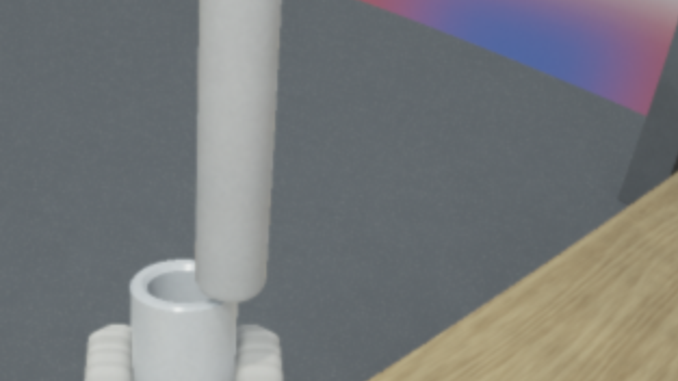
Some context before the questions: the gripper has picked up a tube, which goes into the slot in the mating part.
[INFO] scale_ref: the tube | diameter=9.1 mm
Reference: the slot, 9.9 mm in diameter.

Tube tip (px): (230, 284)
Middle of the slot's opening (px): (183, 282)
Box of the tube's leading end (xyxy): [198, 267, 261, 302]
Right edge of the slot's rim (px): (221, 283)
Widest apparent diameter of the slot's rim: 74 px
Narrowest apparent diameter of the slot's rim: 34 px
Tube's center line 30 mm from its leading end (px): (238, 66)
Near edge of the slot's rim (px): (182, 300)
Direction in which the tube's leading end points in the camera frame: [-0.01, 0.84, 0.54]
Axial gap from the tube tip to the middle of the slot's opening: 1.8 mm
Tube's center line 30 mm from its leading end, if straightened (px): (234, 58)
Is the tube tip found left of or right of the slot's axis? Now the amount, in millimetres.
Right, 6.1 mm
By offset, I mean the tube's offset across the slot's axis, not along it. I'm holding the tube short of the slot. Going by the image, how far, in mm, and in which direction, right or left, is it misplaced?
6.1 mm, right
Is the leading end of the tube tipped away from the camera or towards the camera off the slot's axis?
Away
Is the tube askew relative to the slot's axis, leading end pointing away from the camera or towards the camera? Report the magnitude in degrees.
Away, 6°
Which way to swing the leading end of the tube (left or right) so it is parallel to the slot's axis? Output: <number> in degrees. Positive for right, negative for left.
1
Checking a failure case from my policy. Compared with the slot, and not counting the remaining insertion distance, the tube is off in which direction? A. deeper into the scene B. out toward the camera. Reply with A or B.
B
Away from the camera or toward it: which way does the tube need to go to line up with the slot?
away
